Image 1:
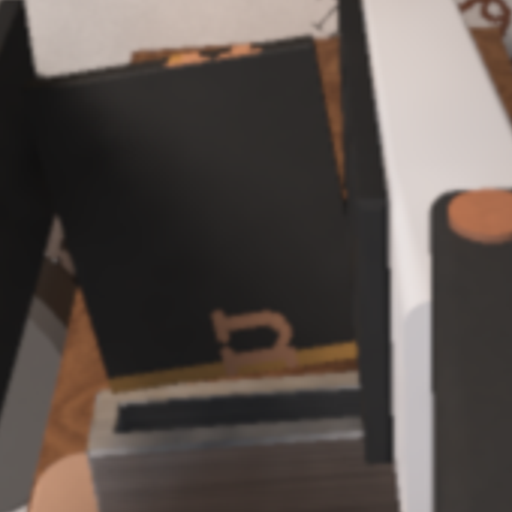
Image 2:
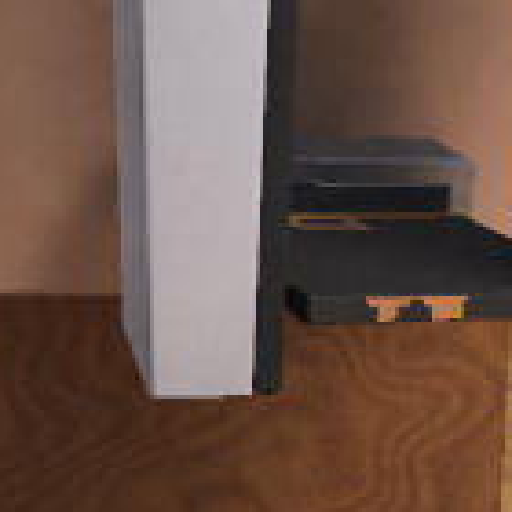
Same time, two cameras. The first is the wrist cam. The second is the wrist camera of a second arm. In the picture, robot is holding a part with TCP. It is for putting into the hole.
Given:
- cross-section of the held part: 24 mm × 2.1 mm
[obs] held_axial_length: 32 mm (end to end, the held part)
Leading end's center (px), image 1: (242, 368)
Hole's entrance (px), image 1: (257, 407)
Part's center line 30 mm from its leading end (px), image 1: (172, 83)
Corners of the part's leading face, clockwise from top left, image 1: (115, 380), (370, 341), (372, 356), (112, 395)
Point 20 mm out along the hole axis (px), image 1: (237, 226)
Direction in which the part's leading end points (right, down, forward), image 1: [0.16, 0.88, 0.45]
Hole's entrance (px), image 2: (310, 205)
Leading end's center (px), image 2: (330, 225)
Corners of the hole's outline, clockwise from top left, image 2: (167, 182), (449, 185), (447, 227), (166, 226)
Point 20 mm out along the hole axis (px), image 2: (360, 249)
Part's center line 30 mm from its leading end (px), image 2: (455, 301)
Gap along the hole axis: 3.7 mm
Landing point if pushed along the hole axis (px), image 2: (321, 218)
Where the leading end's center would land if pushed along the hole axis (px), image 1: (245, 400)
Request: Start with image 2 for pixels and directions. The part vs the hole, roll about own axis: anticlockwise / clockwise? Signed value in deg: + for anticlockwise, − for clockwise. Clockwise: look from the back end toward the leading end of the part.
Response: 0.0
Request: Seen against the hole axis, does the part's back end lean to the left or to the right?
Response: Right
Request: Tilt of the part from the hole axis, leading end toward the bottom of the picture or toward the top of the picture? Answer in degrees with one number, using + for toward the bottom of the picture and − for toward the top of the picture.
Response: -0.4
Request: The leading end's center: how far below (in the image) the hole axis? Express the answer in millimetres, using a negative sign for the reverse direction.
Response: 1.2
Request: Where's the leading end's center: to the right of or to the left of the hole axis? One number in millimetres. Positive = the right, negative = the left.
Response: 1.0
